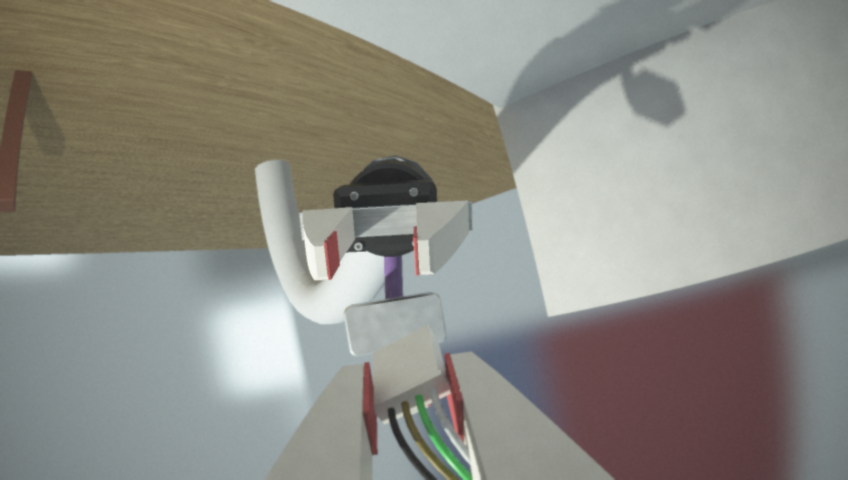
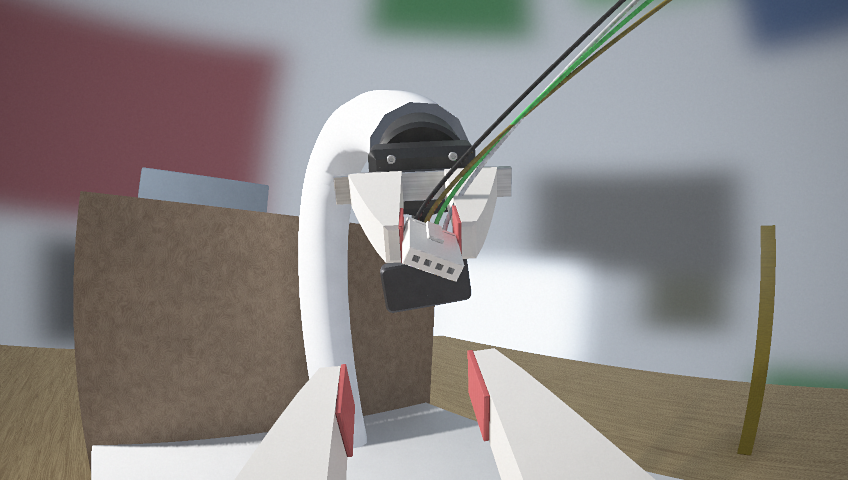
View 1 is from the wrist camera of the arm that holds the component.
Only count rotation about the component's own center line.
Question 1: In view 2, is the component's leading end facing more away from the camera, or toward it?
toward
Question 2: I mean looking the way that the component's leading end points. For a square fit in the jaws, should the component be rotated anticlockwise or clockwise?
clockwise
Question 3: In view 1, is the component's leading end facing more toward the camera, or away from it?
away
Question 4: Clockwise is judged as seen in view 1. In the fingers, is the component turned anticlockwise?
yes
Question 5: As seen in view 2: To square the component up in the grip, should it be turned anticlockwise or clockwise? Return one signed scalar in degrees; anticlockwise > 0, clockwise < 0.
+25
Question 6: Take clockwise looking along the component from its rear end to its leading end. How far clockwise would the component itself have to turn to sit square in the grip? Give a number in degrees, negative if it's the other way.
+25
